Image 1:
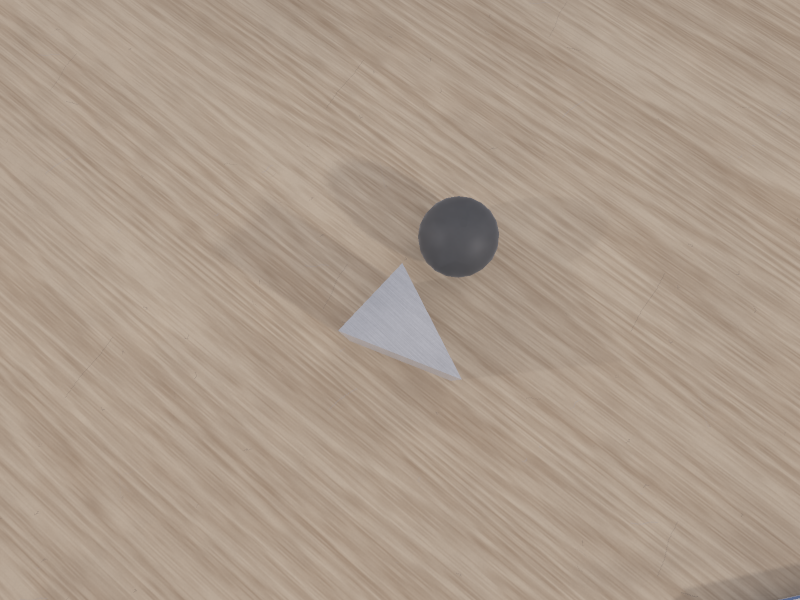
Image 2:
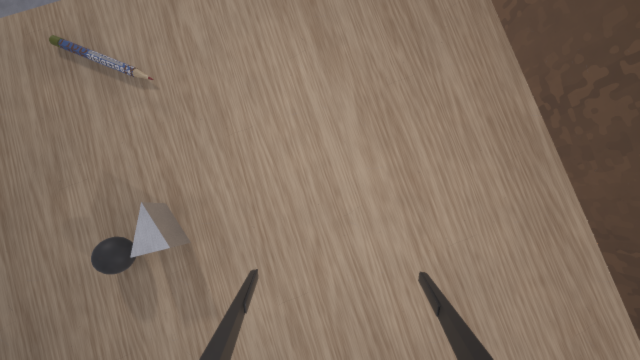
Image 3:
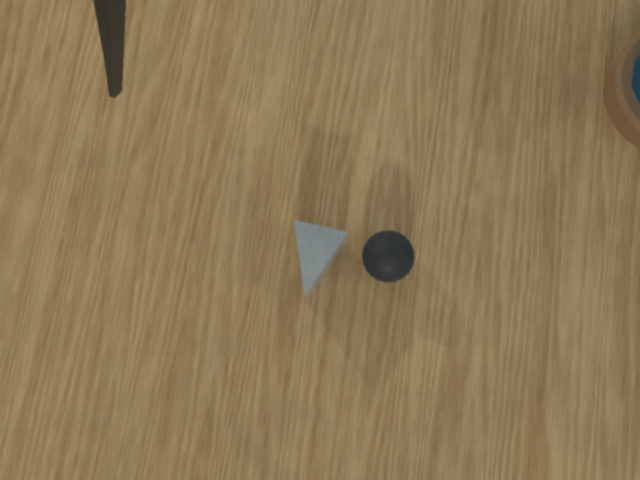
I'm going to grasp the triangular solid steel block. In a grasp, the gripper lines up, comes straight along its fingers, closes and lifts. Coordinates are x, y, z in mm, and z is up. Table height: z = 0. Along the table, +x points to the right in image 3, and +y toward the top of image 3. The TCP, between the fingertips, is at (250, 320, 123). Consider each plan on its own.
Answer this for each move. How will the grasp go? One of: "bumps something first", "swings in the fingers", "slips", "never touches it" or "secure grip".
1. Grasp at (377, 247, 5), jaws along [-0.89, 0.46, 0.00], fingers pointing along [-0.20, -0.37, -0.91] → bumps something first
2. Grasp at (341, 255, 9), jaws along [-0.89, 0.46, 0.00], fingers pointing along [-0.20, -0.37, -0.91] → bumps something first
